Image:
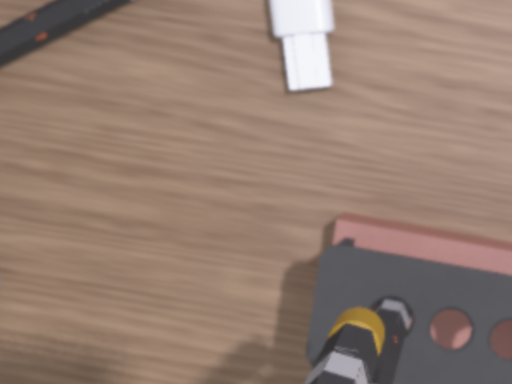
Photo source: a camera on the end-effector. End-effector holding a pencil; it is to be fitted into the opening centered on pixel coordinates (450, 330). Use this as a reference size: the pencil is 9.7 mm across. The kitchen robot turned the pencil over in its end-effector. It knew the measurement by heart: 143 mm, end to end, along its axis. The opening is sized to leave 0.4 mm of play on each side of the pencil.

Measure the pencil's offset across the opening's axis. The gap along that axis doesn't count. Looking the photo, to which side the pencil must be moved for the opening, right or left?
Right
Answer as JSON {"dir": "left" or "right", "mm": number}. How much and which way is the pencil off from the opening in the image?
{"dir": "left", "mm": 16}
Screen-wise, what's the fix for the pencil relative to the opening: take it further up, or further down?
Take it further down on the screen.
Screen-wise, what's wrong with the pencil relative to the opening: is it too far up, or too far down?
It's too far up on the screen.
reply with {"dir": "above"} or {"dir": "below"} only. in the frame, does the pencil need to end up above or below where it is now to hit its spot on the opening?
{"dir": "below"}
